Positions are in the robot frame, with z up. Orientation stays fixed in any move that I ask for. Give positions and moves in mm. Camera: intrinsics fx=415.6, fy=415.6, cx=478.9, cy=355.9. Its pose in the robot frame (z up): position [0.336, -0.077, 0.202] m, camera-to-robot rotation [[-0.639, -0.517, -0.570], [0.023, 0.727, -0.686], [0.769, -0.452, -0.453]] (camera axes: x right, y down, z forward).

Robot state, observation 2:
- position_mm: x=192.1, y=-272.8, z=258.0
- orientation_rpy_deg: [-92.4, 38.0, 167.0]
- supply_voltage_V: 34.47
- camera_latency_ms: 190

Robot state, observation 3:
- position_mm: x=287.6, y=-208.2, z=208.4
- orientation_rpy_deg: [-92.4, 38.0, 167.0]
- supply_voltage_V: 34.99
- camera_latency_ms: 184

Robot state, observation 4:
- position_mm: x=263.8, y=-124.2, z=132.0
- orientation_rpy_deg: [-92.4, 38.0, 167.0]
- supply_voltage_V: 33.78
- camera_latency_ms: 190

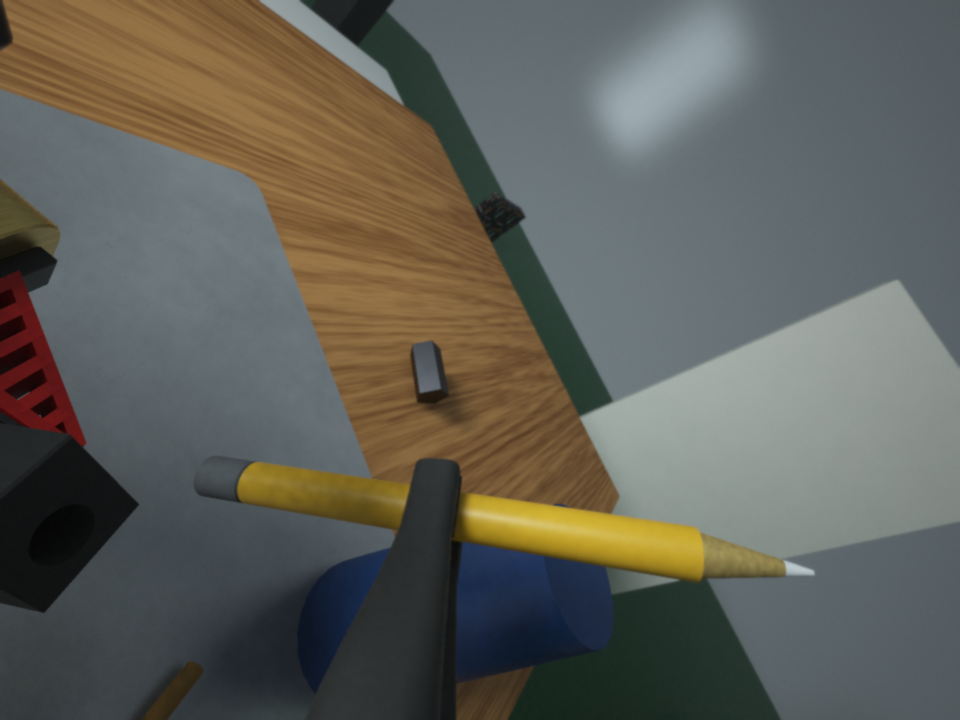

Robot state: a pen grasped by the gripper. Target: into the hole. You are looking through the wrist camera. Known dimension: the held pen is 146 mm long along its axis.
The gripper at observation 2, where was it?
x=192.1, y=-272.8, z=258.0
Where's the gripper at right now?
x=263.8, y=-124.2, z=132.0
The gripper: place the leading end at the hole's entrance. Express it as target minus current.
x=20.0, y=18.7, z=-10.4
